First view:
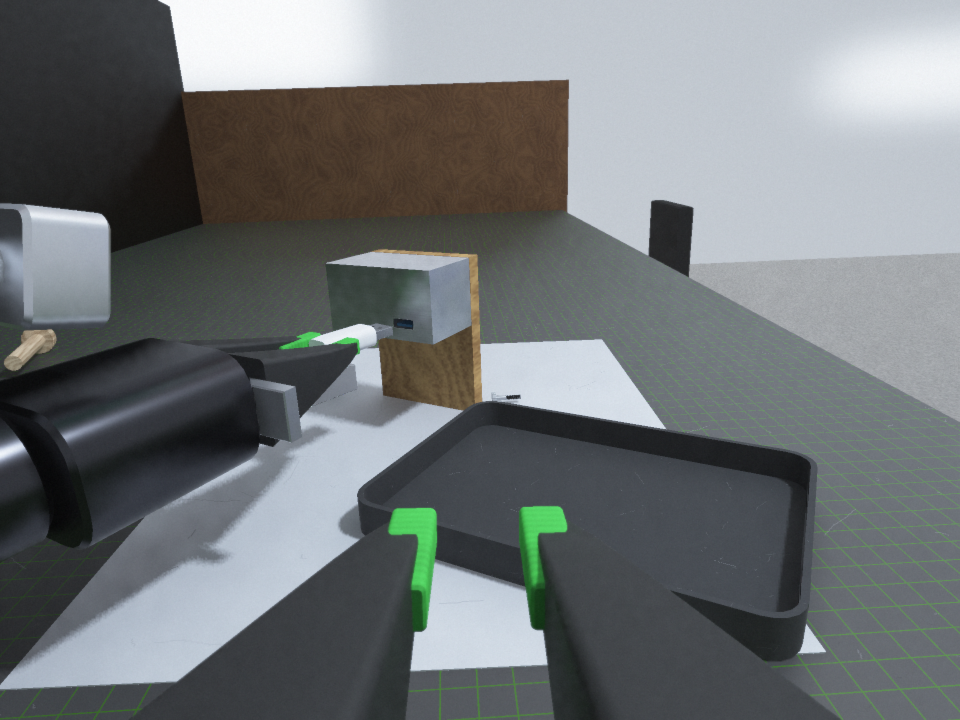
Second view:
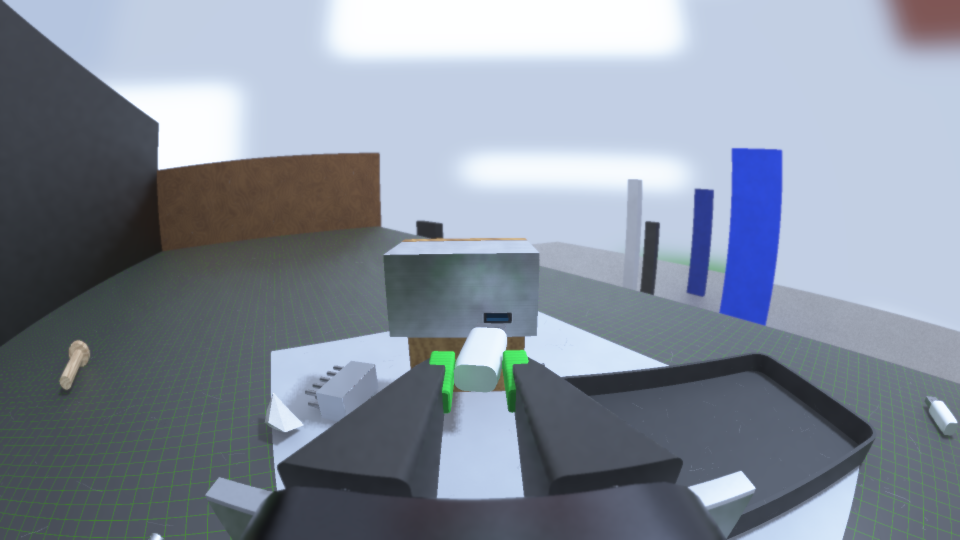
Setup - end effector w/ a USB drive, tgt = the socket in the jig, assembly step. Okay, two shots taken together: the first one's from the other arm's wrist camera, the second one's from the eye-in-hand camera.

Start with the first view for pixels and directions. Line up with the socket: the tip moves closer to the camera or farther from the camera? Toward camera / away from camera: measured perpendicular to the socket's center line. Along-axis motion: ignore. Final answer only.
closer

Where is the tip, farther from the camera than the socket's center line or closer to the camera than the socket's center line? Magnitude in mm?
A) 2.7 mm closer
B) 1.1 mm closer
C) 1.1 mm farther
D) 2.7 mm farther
D

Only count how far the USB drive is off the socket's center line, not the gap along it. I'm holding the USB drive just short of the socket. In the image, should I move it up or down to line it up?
down

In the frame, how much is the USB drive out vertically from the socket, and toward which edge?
1.3 mm, toward the top edge

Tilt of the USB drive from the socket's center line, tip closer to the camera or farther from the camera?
closer

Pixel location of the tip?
[384, 329]

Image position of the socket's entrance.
[403, 323]

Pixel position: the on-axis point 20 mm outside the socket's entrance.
[379, 333]

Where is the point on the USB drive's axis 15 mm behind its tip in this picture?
[362, 336]

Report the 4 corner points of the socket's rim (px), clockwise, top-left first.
[393, 318], [413, 320], [413, 329], [394, 327]

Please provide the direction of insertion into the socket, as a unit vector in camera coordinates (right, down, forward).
[0.48, -0.29, 0.82]

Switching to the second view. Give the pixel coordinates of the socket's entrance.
[497, 318]

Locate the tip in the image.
[491, 328]

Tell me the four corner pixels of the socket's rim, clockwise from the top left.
[483, 313], [511, 312], [511, 323], [483, 323]

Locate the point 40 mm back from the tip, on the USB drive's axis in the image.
[475, 375]

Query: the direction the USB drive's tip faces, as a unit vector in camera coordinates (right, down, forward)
[0.15, -0.21, 0.97]

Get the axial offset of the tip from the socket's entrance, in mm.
11.9 mm

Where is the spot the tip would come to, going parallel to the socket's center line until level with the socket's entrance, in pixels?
[490, 318]

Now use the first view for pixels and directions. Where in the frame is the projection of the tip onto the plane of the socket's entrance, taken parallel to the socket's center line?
[398, 323]
